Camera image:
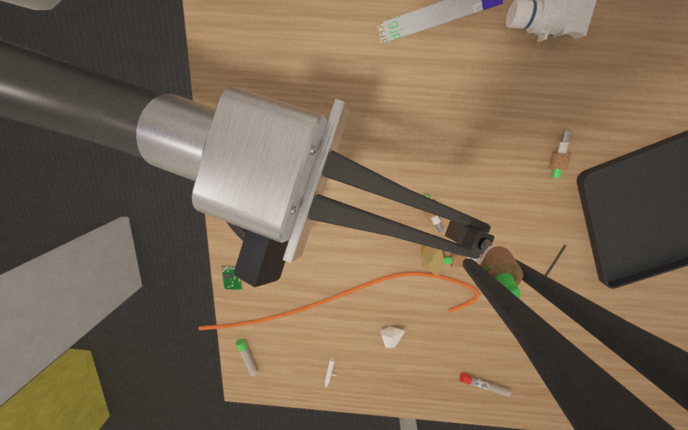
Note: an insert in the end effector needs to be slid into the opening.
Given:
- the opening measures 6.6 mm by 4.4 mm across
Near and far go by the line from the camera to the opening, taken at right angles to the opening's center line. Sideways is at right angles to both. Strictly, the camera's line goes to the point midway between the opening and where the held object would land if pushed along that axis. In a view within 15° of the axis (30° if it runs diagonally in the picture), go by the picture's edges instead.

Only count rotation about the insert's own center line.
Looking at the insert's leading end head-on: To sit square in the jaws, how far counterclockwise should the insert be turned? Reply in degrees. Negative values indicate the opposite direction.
-20
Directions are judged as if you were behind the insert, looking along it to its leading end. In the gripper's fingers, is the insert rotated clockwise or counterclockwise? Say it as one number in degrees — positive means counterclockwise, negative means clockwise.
-20
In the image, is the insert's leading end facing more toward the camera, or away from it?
Away
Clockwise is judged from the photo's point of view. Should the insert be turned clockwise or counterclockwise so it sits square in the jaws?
Counterclockwise
